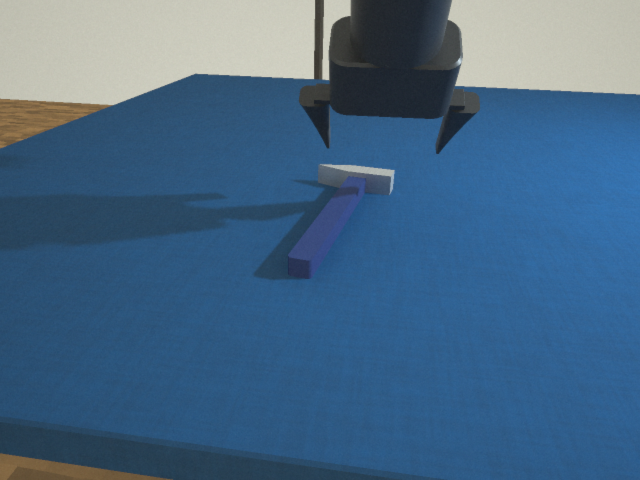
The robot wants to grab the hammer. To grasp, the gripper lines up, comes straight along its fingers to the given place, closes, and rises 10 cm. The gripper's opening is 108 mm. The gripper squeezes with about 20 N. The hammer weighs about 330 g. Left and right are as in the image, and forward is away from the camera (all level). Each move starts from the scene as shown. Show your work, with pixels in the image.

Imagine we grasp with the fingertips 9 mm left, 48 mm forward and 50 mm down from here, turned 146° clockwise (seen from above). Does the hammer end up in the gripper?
Open fingertips: (326, 183) and (403, 169)
Their height above the table: 17 mm
Way in: clear.
The fingers overlap it by 13 mm from their tips.
They meet a corner or a slope.
That's too steep for friction to hold.
Answer: No.

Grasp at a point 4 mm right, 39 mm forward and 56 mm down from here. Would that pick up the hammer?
Open fingertips: (331, 181) and (425, 186)
Their height above the table: 11 mm
Way in: clear.
The fingers overlap it by 13 mm from their tips.
Width at the pads: 52 mm
Once gripped, the pads press on it about 10° from head-on.
Weight: about 330 g
Center of mass: (358, 183)
The pads can hold that.
Answer: Yes.
